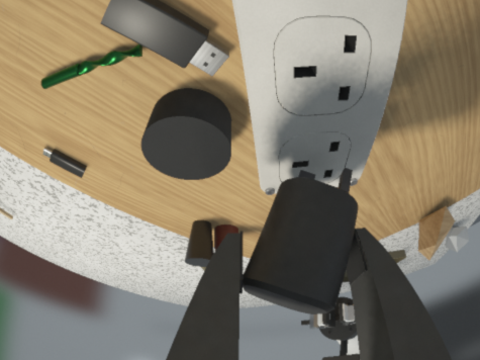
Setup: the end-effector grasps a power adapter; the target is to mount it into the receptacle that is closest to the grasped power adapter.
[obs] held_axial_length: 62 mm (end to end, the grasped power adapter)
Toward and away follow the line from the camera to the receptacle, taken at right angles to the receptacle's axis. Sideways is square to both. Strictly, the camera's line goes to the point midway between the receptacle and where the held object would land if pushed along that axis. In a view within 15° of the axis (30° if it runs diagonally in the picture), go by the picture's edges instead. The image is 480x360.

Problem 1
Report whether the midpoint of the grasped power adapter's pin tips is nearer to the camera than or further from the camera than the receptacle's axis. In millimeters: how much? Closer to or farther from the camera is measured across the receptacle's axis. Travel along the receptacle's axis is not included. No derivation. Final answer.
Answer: 0 mm

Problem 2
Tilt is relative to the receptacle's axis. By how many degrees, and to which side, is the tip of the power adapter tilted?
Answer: 23.6° to the right

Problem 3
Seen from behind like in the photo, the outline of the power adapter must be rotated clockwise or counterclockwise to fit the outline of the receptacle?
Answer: counterclockwise

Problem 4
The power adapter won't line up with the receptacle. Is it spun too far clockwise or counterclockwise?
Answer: It's spun 8.0° too far clockwise.

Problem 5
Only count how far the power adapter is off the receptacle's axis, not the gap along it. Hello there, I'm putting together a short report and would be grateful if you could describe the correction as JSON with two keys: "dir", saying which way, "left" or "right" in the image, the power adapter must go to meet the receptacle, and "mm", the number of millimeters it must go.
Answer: {"dir": "left", "mm": 1}

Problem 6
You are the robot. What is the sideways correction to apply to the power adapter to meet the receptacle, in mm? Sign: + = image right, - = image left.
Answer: -1 mm

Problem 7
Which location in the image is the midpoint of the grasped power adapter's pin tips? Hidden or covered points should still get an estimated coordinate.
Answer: [321, 178]

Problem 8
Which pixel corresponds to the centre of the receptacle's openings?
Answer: [314, 162]

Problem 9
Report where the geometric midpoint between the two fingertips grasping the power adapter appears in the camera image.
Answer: [297, 240]

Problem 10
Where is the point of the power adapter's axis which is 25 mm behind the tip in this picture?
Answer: [309, 222]

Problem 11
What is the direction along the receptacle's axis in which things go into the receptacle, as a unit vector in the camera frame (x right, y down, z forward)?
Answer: [0.00, -0.78, 0.63]

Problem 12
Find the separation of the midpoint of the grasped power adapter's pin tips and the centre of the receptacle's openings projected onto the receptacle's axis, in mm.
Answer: 11 mm

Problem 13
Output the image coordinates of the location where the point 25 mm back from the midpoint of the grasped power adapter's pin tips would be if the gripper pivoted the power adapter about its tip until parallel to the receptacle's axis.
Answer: [332, 223]

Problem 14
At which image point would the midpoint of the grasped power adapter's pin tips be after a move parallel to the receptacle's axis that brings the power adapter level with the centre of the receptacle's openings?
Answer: [316, 162]

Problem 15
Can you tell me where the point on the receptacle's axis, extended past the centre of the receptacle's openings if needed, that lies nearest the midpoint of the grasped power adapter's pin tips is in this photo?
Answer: [318, 179]
